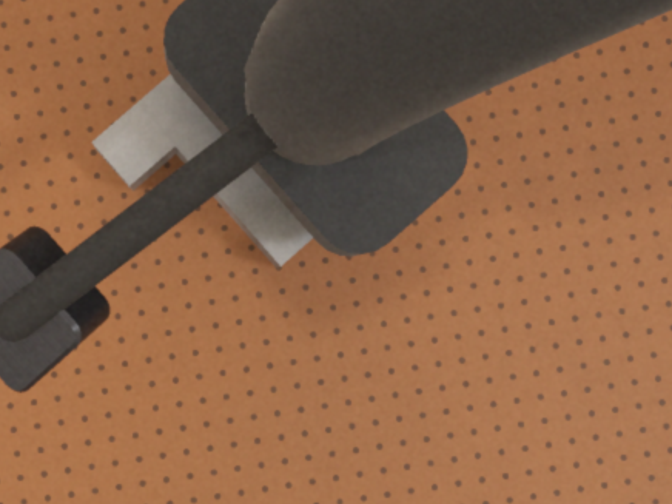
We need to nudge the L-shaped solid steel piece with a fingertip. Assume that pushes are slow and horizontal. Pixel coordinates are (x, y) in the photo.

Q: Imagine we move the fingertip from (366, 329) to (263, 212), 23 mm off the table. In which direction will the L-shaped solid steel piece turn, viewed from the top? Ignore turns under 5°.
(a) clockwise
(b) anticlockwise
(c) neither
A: c
